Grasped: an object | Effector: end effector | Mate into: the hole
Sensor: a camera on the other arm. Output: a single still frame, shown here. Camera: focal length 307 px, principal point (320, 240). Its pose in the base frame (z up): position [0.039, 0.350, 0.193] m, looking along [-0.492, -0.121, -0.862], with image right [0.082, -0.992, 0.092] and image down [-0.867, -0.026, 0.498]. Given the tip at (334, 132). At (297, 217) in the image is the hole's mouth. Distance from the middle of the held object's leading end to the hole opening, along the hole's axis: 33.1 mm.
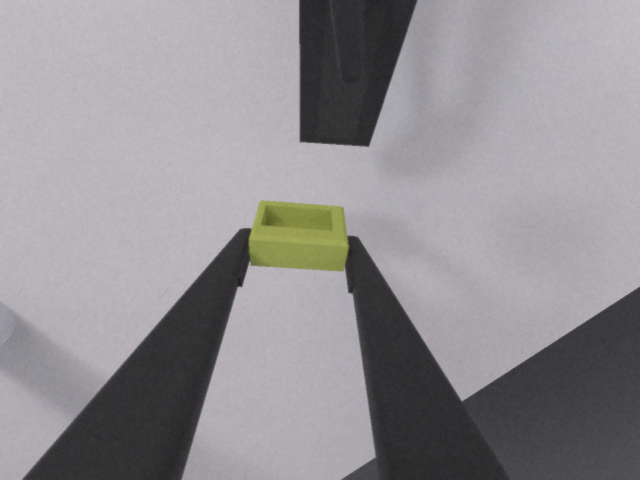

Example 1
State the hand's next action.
Tilt the object's tail end 31° farther from the camera, pivoting on its tip. Shift the object 12 mm left and 16 mm closer to the camera. Then guide it straight in.
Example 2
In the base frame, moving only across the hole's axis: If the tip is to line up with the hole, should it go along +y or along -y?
+y
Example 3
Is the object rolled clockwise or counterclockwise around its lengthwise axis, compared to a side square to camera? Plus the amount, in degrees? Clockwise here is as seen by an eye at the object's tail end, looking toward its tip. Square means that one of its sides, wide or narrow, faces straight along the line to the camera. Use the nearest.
6° counterclockwise
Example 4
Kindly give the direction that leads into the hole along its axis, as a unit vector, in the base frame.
[-0.99, 0.00, -0.16]
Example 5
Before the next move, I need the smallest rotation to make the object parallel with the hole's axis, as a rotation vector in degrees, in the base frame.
[1, 31, -4]
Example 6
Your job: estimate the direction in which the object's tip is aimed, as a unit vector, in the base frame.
[-0.77, -0.06, -0.64]
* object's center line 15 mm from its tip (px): (338, 105)
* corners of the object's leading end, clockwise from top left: (303, 119), (365, 123), (366, 146), (302, 142)
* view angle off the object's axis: 40°
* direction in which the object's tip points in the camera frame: [-0.06, 0.35, 0.94]
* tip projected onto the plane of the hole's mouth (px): (326, 200)
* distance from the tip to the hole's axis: 20 mm
